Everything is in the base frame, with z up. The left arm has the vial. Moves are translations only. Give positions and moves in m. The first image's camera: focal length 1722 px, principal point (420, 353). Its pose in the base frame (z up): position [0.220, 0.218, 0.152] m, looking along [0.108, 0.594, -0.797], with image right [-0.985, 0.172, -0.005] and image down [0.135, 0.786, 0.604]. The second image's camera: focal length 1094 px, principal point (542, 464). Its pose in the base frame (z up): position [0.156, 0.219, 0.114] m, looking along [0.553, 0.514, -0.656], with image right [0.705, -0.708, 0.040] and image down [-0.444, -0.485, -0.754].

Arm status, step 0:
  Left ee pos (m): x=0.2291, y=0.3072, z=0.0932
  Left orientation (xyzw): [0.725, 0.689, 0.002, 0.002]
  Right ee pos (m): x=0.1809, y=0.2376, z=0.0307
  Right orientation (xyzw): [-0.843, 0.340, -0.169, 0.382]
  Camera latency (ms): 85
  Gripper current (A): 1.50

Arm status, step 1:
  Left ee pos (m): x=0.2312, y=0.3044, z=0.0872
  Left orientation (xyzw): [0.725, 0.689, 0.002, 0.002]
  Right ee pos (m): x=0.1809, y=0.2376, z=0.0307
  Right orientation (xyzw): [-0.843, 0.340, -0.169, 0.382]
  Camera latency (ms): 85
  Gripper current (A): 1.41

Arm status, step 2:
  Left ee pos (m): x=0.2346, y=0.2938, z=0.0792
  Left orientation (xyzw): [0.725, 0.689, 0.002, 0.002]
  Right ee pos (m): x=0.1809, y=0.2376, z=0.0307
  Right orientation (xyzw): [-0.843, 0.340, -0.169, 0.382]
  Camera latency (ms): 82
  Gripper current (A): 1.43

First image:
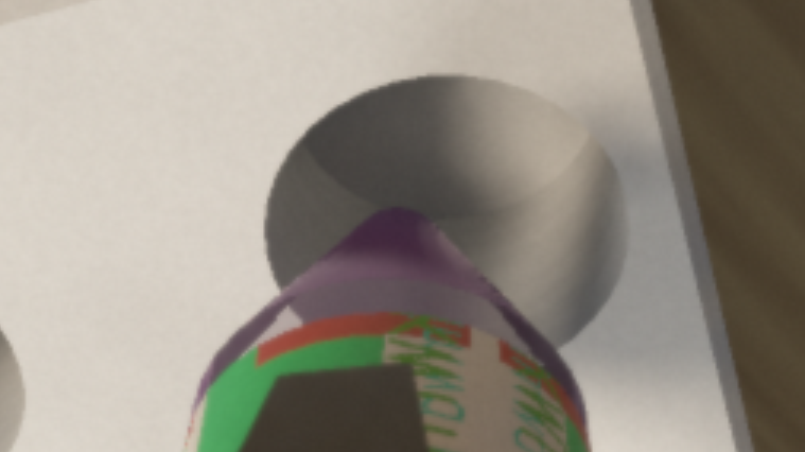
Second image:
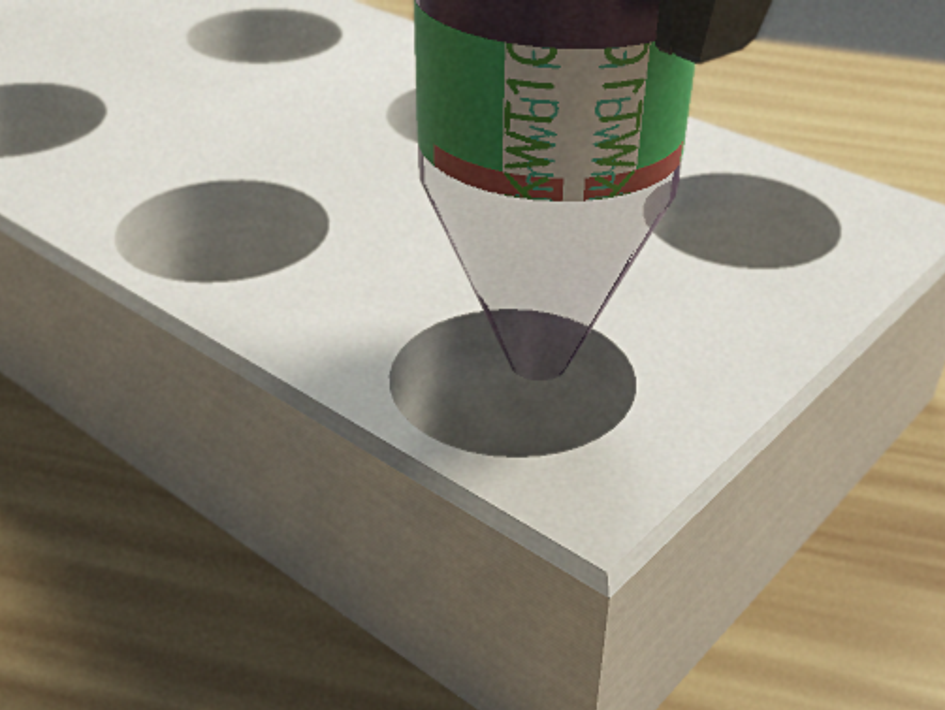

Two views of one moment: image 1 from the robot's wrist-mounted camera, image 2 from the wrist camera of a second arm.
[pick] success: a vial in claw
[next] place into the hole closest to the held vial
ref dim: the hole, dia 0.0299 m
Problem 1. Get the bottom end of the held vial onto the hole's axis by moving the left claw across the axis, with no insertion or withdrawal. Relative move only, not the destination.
x=-0.0040, y=0.0003, z=0.0000
